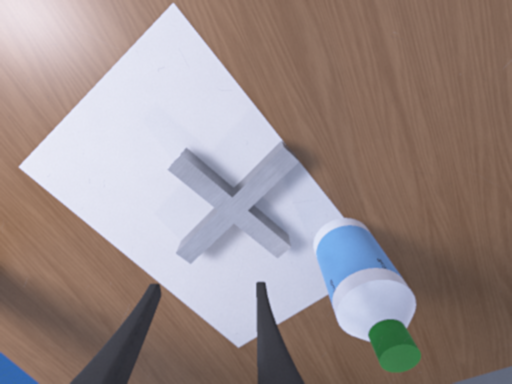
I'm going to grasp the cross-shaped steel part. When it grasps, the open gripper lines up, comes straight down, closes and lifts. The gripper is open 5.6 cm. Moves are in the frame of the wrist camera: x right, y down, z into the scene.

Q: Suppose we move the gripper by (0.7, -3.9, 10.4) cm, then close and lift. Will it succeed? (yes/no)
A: no

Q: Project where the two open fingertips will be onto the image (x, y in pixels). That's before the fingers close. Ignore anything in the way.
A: (204, 211) and (263, 210)
